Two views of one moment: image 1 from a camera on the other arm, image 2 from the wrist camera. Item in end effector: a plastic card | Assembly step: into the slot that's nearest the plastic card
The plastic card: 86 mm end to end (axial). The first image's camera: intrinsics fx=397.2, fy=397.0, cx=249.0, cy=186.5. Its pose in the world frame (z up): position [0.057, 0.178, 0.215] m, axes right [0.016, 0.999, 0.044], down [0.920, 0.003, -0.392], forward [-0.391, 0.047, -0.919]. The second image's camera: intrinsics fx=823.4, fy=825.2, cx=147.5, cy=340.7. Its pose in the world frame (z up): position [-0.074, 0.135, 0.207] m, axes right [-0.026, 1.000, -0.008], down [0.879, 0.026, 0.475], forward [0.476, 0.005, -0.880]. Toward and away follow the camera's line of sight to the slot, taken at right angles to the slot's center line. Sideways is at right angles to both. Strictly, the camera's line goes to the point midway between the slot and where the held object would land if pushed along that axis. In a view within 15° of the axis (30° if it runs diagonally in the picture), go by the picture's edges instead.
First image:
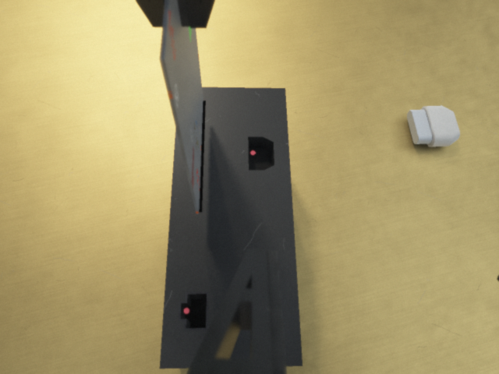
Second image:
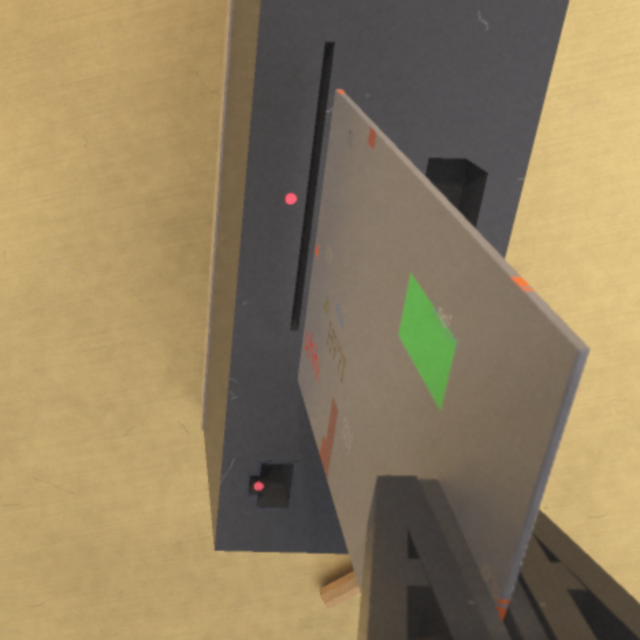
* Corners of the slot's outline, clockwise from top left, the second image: [324, 45], [334, 45], [298, 328], [290, 328]
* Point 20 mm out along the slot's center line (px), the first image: [198, 128]
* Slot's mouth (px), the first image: [202, 152]
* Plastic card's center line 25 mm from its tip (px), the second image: [346, 309]
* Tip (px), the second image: [317, 246]
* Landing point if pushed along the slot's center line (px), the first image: [201, 163]
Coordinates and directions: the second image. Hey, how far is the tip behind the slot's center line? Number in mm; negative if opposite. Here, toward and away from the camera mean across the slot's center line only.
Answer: 4
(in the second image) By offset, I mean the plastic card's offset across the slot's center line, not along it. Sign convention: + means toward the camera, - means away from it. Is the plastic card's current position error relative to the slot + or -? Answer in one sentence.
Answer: The error is -.
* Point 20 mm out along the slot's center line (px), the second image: [330, 238]
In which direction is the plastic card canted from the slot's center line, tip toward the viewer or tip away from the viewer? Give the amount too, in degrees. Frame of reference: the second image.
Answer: 0°
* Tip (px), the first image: [200, 151]
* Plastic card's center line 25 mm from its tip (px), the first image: [194, 117]
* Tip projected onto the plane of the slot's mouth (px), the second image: [307, 225]
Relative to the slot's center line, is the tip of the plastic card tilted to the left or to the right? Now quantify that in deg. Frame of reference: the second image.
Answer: 0°
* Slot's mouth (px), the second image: [310, 198]
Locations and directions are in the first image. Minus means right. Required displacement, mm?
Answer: -1 mm
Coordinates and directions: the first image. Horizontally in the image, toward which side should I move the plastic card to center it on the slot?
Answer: The right.
